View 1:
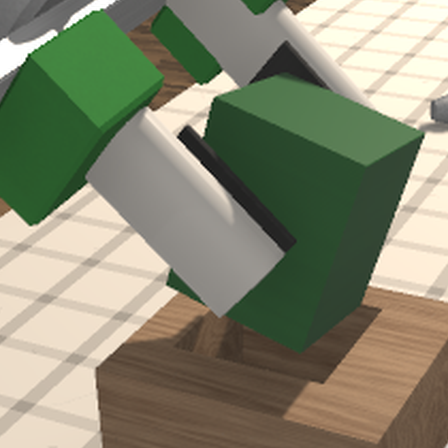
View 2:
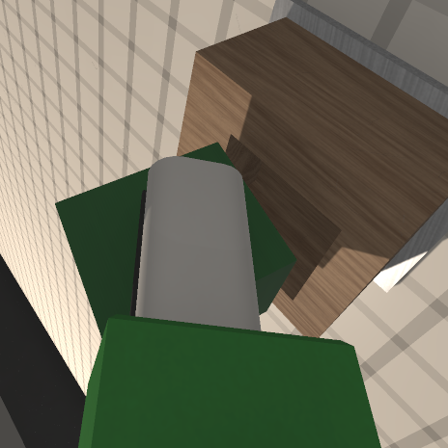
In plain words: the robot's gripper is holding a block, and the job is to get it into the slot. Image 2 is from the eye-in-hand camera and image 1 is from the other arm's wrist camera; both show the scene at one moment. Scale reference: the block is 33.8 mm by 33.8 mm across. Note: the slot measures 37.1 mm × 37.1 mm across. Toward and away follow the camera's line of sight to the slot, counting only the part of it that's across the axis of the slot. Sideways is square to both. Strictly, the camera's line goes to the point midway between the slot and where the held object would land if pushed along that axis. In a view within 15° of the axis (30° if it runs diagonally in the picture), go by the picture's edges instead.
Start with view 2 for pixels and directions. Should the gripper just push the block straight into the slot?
No. Swing the block's back end 11° toward the bottom of the picture and 12° to the near side, pivoting on its leading end. Roll it 2° counterclockwise, as seen from its back end. Move the block 6.1 mm to the far side. Then guide it straight in.
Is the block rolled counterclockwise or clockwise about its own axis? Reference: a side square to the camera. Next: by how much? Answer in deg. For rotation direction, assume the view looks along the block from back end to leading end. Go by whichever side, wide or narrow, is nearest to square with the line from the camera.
counterclockwise, 20°
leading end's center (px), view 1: [266, 296]
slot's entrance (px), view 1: [280, 327]
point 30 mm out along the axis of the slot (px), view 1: [283, 204]
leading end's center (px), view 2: [243, 229]
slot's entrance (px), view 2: [262, 219]
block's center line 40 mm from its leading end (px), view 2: [93, 297]
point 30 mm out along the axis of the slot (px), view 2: [181, 279]
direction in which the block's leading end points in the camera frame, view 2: [0.89, -0.32, 0.32]
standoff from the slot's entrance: 10.8 mm
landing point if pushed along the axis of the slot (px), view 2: [270, 209]
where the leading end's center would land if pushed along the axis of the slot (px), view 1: [265, 338]
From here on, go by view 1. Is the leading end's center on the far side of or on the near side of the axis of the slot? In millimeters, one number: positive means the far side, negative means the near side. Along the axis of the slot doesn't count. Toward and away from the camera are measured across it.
-5.3
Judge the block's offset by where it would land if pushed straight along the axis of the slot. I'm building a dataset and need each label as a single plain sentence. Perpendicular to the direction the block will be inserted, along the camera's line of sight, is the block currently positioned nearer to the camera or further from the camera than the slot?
It is positioned nearer to the camera.
